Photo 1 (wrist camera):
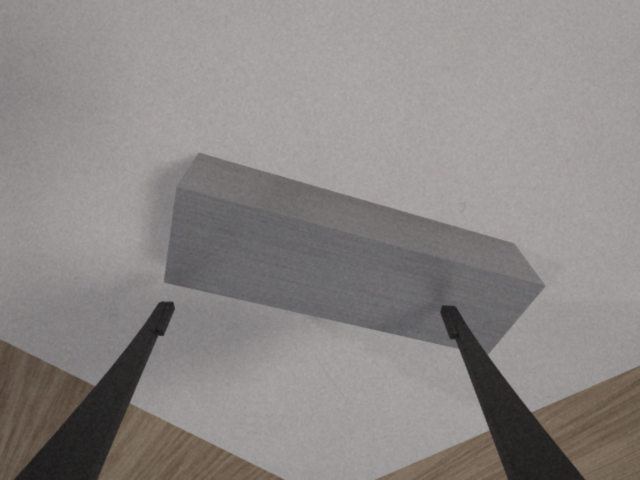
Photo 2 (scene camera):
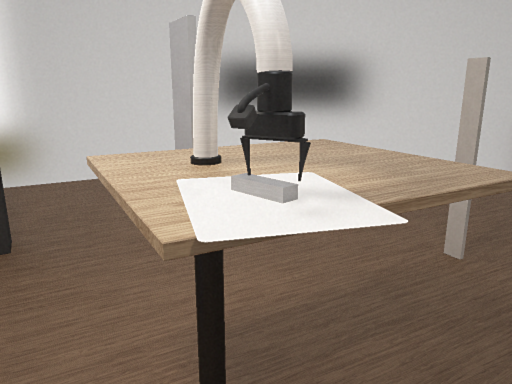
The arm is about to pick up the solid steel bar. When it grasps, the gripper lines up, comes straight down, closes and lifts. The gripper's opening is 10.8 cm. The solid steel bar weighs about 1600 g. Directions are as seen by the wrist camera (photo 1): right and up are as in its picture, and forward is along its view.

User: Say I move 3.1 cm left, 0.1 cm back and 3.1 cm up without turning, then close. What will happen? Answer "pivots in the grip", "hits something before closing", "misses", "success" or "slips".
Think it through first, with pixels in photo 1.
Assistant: Open fingertips: (96, 226) and (366, 231)
Their height above the table: 1.8 cm
Way in: a finger hits the solid steel bar at (371, 246).
Answer: hits something before closing
